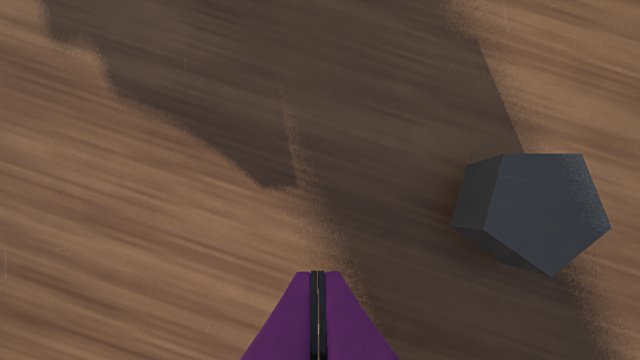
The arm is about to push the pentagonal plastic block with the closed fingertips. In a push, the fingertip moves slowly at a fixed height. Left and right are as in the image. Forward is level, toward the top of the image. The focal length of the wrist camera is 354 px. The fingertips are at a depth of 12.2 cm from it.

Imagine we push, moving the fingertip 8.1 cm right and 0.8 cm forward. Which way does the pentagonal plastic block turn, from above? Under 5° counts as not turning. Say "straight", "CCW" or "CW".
CCW

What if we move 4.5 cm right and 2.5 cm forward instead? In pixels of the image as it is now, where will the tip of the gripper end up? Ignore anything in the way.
(446, 207)
